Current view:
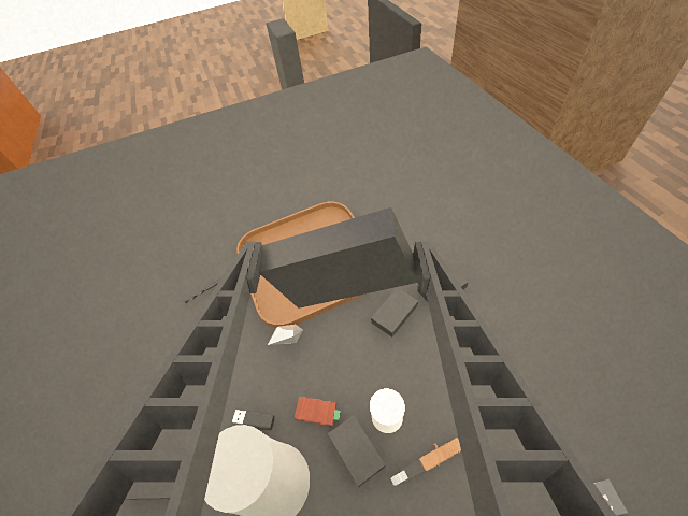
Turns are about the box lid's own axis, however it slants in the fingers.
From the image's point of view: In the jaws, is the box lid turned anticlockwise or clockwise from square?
anticlockwise
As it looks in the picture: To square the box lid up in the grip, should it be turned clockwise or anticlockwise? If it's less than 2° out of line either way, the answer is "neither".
clockwise
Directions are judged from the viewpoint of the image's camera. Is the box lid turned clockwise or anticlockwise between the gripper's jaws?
anticlockwise
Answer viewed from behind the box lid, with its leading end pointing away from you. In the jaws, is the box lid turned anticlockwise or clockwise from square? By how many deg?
24.1° anticlockwise
